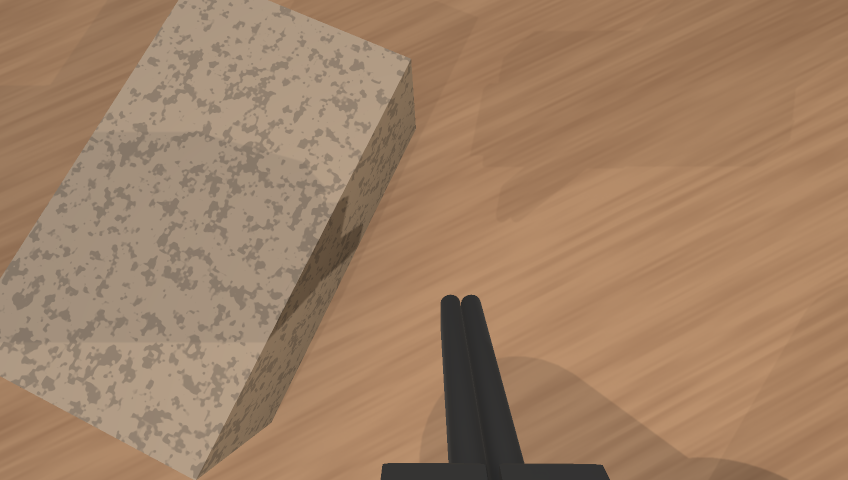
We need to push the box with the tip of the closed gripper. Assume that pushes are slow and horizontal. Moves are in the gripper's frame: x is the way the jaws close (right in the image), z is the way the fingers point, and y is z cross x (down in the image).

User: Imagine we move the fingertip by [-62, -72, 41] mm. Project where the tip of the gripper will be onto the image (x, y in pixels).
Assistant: [278, 71]

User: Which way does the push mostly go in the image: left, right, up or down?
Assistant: up

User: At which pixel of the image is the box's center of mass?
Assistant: [237, 214]

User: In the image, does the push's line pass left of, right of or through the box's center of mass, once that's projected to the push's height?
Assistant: Right of it

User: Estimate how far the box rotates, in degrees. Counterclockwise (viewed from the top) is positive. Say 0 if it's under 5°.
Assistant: 31

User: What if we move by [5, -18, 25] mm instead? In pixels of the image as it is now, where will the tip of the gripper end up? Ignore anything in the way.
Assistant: [470, 232]

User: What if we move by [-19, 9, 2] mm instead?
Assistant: [399, 334]

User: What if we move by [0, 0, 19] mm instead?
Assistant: [455, 285]

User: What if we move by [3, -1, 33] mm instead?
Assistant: [461, 266]

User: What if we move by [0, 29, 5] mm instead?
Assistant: [456, 378]
